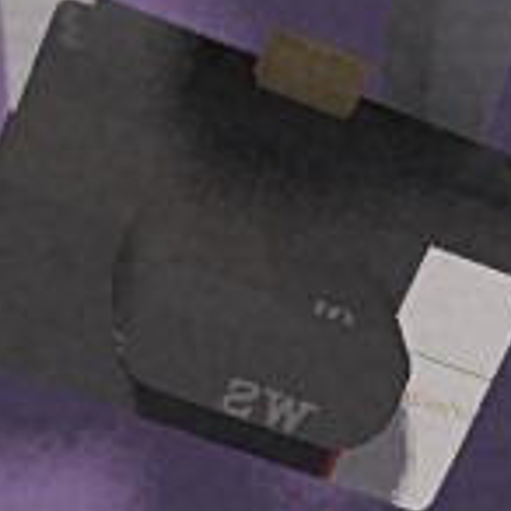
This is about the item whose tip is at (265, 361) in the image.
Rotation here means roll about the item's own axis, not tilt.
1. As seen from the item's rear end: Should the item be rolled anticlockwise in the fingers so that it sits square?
no
